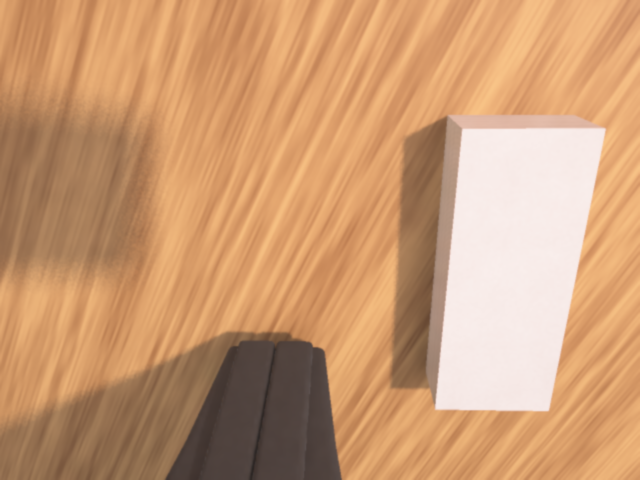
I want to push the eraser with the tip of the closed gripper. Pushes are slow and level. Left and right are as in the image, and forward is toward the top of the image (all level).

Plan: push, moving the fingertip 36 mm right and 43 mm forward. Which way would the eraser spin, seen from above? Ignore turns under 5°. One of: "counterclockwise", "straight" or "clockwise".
clockwise

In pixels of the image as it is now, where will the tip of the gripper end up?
(503, 158)
